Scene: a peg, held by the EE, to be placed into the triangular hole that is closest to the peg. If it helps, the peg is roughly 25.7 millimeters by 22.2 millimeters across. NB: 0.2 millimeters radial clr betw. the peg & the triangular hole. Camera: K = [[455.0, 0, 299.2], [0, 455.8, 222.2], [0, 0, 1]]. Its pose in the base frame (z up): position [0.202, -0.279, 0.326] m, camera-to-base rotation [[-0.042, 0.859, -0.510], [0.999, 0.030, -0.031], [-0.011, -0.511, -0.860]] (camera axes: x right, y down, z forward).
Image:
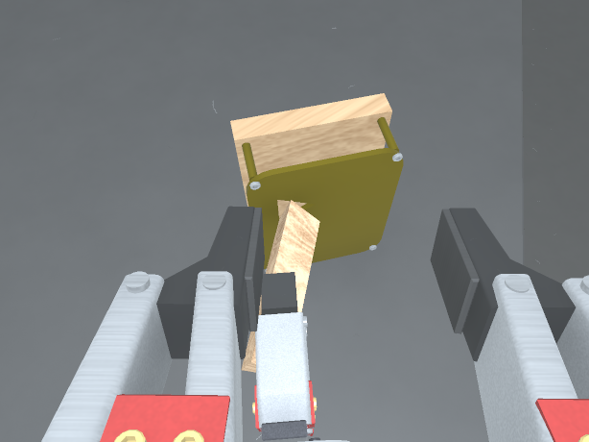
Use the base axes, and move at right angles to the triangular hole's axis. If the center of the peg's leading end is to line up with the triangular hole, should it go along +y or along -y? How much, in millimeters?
-y, 2.4 mm
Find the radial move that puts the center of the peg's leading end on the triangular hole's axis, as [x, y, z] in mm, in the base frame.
[0.7, -2.4, -1.7]
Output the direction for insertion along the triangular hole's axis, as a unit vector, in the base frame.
[-0.96, -0.27, 0.00]
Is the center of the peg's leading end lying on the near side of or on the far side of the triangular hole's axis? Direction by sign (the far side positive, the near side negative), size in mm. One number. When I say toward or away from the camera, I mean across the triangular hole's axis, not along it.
-1.4
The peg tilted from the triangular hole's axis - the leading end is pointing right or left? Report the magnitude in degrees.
right, 24°
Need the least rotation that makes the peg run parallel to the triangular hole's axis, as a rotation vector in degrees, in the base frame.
[0, -1, 24]
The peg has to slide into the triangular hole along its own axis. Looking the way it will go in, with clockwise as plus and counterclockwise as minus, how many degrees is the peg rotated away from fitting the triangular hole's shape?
+18°
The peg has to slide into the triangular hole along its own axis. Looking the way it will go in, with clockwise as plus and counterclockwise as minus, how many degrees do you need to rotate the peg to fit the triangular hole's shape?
-18°
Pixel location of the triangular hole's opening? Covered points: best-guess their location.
[290, 209]
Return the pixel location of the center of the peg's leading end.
[296, 213]
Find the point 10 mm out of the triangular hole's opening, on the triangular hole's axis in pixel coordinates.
[294, 223]
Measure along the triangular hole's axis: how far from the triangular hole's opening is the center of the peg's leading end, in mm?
4.9 mm
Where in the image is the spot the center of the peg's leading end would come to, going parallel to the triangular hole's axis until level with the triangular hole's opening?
[294, 207]
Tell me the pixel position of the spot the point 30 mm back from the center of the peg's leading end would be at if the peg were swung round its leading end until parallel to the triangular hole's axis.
[308, 258]
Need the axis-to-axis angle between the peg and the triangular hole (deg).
24°
